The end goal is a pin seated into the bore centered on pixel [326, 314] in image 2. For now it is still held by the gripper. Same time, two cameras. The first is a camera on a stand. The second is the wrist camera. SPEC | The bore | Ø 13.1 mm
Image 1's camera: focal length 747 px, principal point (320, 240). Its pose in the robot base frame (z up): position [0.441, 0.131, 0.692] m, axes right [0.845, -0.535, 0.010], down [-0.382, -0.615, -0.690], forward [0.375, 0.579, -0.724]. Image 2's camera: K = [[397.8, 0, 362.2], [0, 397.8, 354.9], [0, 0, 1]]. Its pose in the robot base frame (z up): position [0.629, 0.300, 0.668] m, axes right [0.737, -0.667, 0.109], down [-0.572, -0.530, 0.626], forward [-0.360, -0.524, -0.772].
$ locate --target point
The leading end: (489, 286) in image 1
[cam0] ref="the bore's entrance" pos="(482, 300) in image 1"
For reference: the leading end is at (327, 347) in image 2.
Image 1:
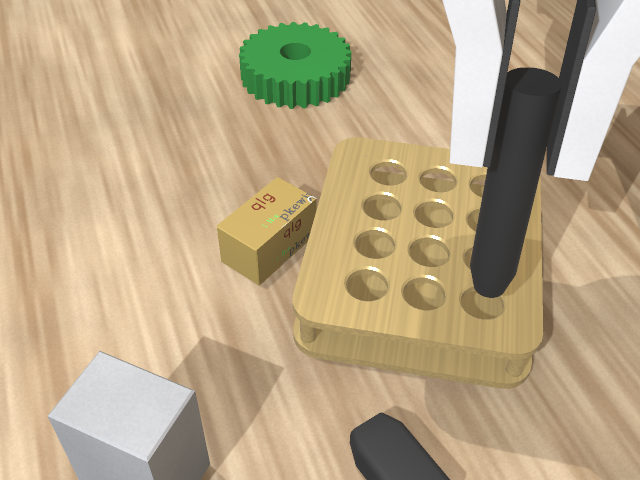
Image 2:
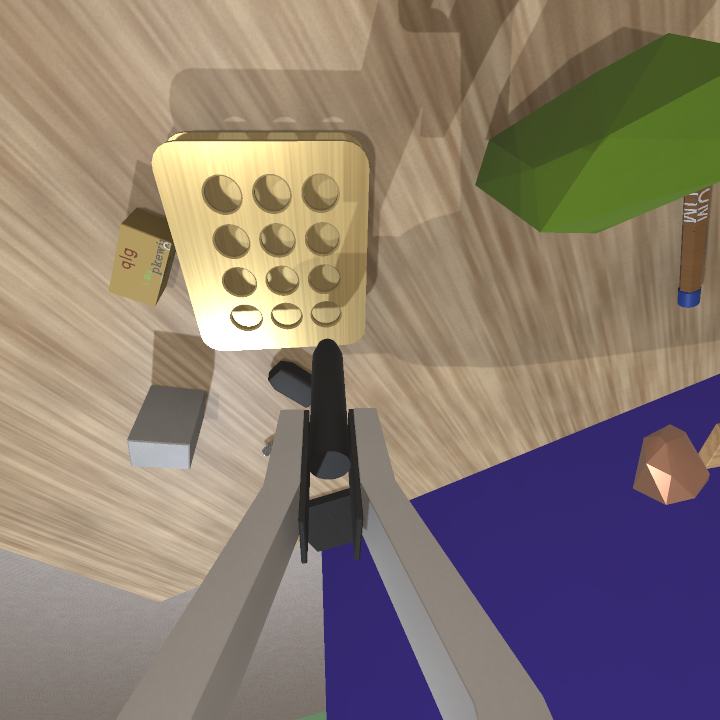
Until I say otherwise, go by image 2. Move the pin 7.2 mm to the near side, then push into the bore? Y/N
No. Swing the pin's rear end 5° to the far side, pivoting on its leading end. Then make that move, and push it straight in.
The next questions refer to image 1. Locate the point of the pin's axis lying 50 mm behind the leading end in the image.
(520, 140)
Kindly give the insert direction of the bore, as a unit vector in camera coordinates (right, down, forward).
[-0.01, 0.69, 0.72]
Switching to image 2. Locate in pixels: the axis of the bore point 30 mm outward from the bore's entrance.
(329, 355)
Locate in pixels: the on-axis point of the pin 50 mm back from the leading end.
(328, 428)
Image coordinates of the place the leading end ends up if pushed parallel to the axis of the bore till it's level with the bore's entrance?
(326, 327)
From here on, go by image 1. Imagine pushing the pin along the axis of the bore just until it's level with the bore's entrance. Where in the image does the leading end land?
(480, 319)
